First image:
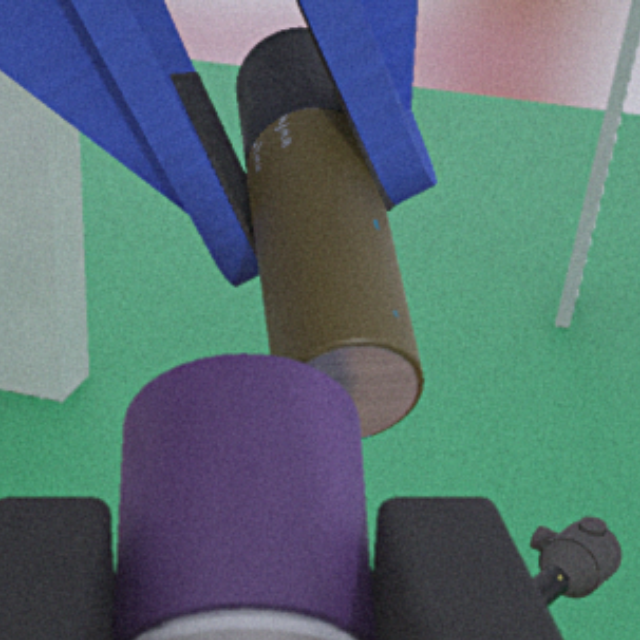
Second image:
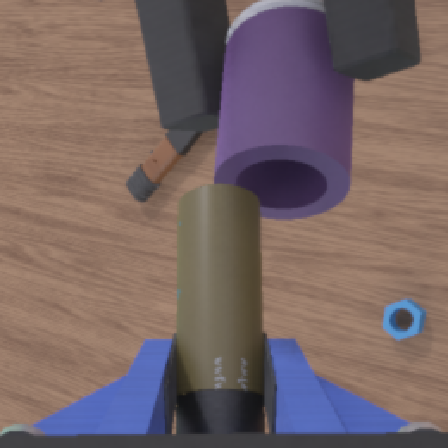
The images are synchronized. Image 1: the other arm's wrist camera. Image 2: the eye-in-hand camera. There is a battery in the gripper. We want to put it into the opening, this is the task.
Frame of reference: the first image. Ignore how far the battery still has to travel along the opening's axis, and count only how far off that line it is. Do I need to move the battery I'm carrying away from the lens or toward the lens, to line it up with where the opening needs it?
I need to move it away from the lens.
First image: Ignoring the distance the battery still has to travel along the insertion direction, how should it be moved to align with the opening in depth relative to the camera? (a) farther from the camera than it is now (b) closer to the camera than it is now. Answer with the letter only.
a
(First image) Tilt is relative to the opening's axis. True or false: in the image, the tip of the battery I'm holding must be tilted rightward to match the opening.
False
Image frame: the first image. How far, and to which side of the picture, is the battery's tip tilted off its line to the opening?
4° to the right
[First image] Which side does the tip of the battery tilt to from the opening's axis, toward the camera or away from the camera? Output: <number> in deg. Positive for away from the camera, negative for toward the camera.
-2
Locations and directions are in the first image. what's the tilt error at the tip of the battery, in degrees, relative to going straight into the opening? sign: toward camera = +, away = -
+2°
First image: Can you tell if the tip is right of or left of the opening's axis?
Right
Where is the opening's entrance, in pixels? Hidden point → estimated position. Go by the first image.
(241, 433)
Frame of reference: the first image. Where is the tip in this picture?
(350, 396)
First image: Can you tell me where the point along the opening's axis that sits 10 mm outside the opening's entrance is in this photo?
(240, 354)
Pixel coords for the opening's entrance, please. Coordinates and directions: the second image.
(281, 186)
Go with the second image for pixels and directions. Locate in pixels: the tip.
(219, 204)
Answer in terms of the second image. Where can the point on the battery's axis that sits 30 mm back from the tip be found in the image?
(220, 371)
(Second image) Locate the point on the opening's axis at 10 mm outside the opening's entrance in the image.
(277, 240)
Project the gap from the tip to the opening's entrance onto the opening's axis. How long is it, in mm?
2.5 mm
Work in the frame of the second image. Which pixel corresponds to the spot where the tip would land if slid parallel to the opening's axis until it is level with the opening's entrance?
(220, 191)
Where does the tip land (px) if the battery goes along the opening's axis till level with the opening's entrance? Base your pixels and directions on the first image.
(351, 416)
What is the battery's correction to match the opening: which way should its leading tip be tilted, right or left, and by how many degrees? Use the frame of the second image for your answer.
Right, 5 degrees
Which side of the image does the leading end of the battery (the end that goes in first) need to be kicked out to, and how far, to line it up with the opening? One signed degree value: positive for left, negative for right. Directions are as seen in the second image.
-5°
